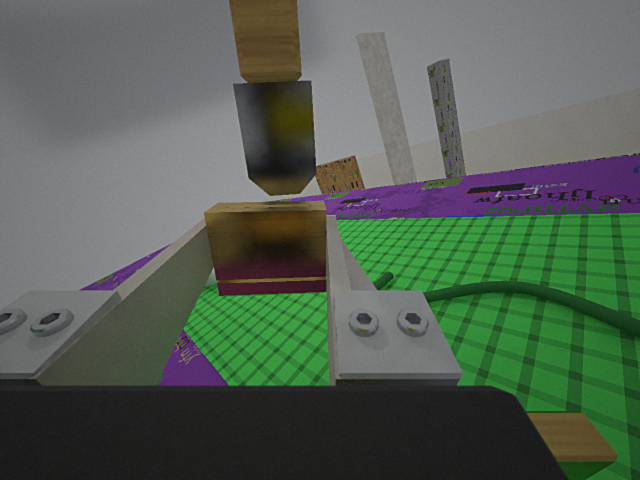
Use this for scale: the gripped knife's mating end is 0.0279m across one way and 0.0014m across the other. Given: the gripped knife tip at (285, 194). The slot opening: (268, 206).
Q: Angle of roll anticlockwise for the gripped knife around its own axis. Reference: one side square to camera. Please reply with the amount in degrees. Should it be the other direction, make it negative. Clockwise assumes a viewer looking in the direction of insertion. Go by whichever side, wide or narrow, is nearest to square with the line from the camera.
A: -4.5
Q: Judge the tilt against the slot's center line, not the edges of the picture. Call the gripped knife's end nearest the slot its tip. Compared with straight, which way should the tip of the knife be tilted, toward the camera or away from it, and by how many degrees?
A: Toward the camera, 2.0°
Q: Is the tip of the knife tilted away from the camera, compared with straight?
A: Yes
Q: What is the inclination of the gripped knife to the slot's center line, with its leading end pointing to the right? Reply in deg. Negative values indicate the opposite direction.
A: +2.8
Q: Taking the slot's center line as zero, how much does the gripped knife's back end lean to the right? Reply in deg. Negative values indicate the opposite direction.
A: -2.8
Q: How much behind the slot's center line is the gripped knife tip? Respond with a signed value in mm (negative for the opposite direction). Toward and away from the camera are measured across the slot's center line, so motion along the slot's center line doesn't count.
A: +17
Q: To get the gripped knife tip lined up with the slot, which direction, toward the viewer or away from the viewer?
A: toward
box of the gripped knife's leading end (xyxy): [269, 193, 299, 196]
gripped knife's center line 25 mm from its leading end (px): (278, 131)
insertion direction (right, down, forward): [0.01, 0.93, 0.36]
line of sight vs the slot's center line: 76.3 deg
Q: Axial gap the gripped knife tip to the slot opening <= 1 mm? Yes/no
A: yes
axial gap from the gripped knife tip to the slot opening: 0 mm
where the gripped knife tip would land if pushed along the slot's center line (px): (285, 195)
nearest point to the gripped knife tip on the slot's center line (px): (268, 204)
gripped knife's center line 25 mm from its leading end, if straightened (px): (281, 131)
